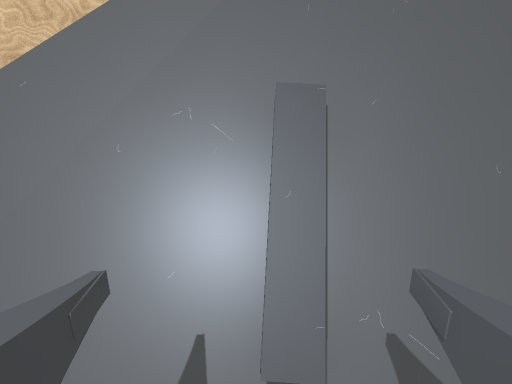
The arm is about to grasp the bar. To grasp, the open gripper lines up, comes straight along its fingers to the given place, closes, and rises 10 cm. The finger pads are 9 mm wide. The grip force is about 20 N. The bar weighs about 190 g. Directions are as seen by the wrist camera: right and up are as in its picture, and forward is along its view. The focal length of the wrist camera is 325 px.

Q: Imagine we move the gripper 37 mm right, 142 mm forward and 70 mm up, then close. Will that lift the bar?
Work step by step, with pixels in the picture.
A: Open fingertips: (238, 141) and (370, 139)
Their height above the table: 12 mm
Way in: clear.
The fingers overlap it by 23 mm from their tips.
Width at the pads: 40 mm
Once gripped, the pads press on it about 5° from head-on.
Weight: about 190 g
Center of mass: (295, 217)
The pads can hold that.
Answer: Yes.

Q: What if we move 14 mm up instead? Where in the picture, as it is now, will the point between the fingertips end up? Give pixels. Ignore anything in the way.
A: (259, 239)

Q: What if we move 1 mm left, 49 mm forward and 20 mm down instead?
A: (255, 293)

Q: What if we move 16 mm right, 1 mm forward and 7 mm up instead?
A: (305, 258)

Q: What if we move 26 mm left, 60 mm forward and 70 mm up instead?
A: (207, 114)
